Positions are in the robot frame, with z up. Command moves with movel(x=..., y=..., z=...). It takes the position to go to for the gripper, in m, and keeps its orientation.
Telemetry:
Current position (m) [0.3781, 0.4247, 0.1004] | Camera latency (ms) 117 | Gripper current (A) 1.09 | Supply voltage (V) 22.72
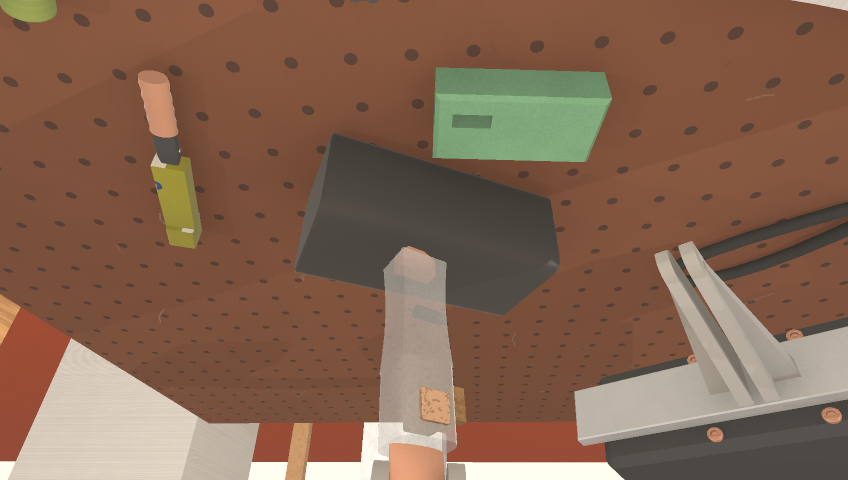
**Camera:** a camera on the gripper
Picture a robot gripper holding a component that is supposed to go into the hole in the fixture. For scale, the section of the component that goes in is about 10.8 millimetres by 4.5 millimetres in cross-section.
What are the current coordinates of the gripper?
[0.3781, 0.4247, 0.1004]
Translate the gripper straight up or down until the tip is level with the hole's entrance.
movel(x=0.3781, y=0.4247, z=0.0720)
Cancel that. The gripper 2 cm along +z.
movel(x=0.3781, y=0.4247, z=0.1204)
